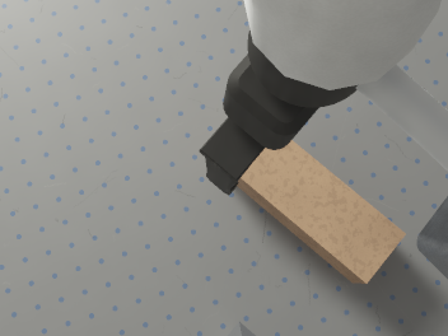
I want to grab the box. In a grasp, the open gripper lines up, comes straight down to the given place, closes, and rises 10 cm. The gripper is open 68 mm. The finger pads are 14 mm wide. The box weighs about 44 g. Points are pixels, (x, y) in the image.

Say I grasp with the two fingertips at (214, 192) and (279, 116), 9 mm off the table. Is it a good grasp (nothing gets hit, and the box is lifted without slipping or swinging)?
Yes.
